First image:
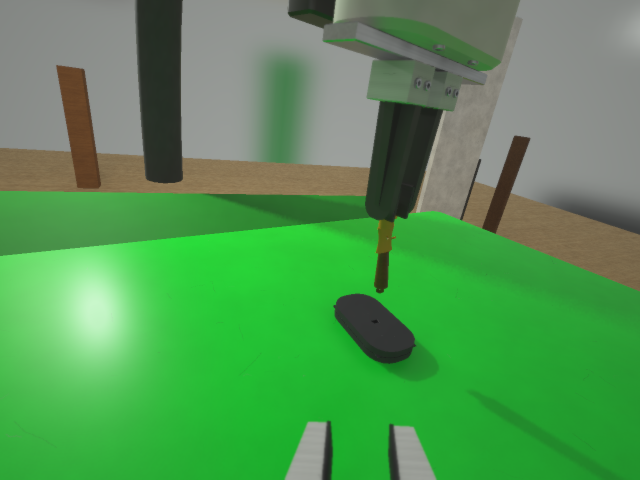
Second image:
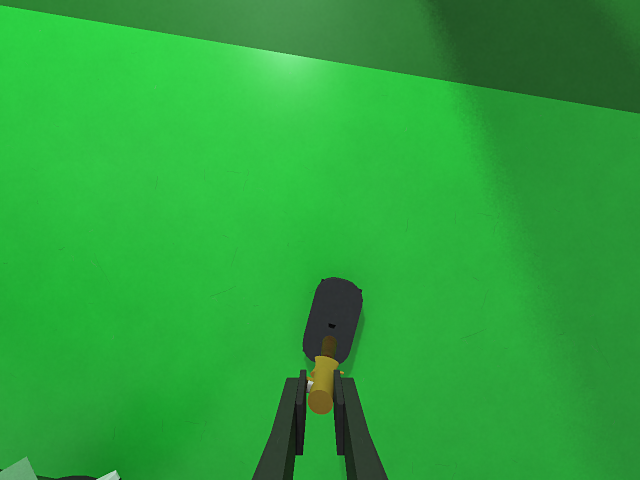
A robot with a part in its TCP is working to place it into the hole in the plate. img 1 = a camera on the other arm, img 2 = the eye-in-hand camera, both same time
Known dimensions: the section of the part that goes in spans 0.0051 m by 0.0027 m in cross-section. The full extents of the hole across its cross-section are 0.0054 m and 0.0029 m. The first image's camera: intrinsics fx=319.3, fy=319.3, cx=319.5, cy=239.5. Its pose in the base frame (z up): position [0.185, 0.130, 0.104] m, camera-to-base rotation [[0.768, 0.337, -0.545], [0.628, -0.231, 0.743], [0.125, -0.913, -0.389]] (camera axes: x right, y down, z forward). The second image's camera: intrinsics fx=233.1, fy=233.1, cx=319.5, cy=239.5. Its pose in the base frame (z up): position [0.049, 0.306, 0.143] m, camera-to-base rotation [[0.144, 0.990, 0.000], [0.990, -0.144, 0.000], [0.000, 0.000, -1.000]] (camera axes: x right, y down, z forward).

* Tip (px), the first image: (380, 292)
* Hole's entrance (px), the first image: (375, 321)
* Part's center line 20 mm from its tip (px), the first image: (382, 265)
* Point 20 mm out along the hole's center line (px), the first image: (381, 297)
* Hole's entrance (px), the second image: (331, 326)
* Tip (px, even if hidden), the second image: (330, 340)
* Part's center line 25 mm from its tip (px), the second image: (327, 357)
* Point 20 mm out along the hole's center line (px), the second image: (333, 337)
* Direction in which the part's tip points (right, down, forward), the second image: [0.10, 0.08, 0.99]
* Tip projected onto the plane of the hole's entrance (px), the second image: (328, 326)
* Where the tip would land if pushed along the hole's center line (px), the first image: (373, 322)

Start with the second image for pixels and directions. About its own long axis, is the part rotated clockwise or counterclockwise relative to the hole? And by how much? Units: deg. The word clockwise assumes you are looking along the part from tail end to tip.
Can't tell exactly from this view: probably between 6° clockwise and 28° counterclockwise. I'd look again from closer, or from another side.

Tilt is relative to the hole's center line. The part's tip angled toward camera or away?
away

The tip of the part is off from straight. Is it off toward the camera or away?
away

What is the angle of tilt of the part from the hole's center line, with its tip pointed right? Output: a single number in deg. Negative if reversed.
5

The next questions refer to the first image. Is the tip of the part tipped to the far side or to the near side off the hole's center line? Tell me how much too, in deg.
Far side, 3°

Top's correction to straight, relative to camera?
3° away from the camera.
